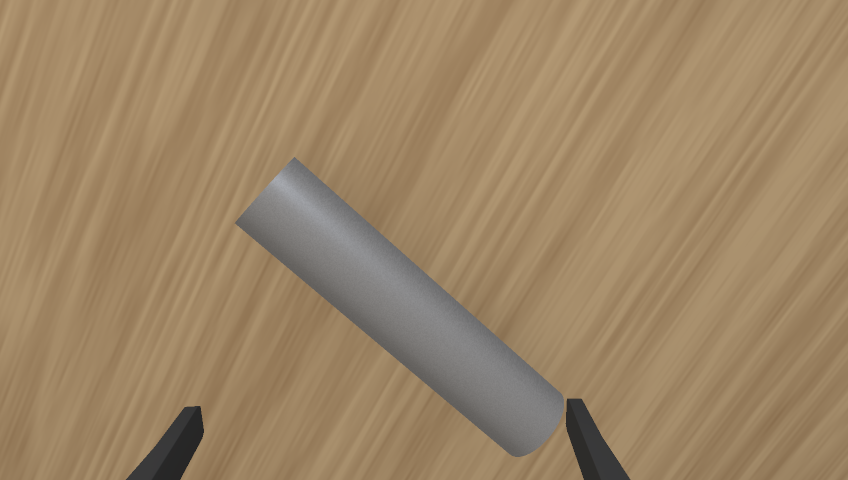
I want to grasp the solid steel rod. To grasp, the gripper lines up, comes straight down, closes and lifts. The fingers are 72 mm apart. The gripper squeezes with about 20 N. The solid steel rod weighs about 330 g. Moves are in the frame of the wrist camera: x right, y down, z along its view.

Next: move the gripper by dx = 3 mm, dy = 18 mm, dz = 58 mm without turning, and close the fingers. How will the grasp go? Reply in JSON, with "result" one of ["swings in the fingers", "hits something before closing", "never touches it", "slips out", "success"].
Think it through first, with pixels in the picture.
Open fingertips: [279, 428] and [531, 423]
Their height above the table: 16 mm
Way in: a finger hits the solid steel rod at [534, 439].
Answer: {"result": "hits something before closing"}
